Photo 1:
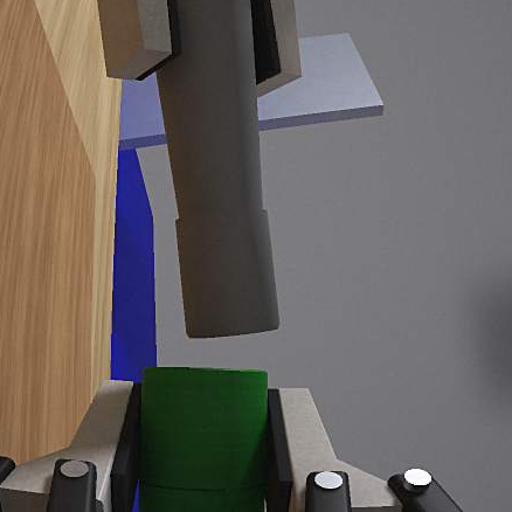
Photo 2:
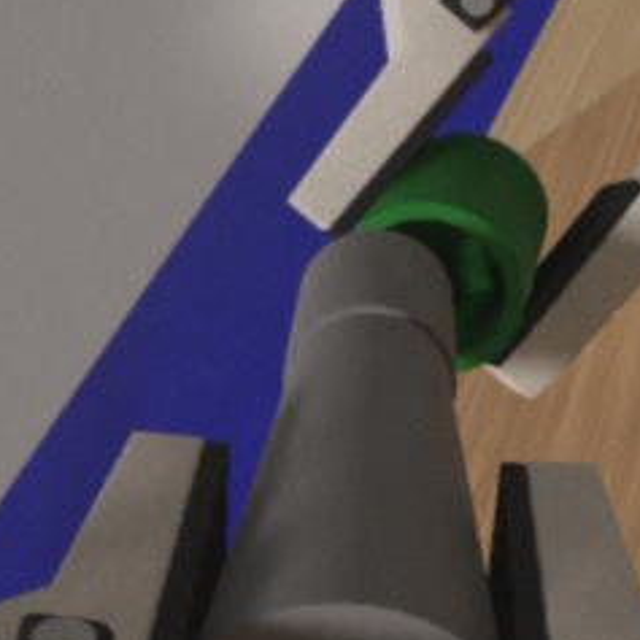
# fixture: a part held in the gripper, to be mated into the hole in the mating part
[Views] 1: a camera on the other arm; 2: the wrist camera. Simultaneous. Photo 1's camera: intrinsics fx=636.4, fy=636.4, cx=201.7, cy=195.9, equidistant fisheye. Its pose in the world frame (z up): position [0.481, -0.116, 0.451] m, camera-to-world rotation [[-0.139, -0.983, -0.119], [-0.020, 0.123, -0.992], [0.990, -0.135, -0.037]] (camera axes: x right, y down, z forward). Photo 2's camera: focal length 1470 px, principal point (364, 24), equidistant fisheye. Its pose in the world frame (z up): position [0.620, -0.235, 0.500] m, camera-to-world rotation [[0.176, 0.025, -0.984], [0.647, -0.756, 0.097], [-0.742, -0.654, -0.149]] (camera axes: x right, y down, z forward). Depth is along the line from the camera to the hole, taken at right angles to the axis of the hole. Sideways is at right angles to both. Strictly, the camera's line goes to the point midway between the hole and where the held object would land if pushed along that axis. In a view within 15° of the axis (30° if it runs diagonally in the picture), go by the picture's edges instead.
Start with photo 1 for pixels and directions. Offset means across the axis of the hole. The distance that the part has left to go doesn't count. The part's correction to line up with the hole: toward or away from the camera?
Toward
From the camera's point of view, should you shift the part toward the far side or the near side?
The near side
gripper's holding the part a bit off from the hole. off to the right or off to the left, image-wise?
to the right
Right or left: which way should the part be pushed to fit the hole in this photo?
It should be pushed to the left.
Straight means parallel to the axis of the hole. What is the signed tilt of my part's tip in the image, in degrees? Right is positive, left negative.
7°
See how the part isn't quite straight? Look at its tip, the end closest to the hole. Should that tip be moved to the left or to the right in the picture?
Left
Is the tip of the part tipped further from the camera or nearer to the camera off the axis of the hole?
further
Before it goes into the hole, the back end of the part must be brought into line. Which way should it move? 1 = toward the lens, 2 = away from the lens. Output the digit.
2
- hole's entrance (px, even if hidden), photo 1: (205, 370)
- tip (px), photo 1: (233, 333)
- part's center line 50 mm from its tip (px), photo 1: (209, 104)
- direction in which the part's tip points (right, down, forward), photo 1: [0.10, 0.98, -0.17]
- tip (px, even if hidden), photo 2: (376, 298)
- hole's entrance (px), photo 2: (429, 292)
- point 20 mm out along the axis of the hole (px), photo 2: (399, 360)
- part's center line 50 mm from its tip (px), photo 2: (361, 499)
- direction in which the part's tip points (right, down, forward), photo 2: [0.04, -0.22, 0.97]
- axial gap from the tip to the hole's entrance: 8.0 mm
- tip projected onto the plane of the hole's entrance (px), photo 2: (388, 273)
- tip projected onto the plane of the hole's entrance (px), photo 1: (232, 371)
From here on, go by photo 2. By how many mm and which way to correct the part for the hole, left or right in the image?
6.0 mm right
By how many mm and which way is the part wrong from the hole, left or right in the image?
6.0 mm left
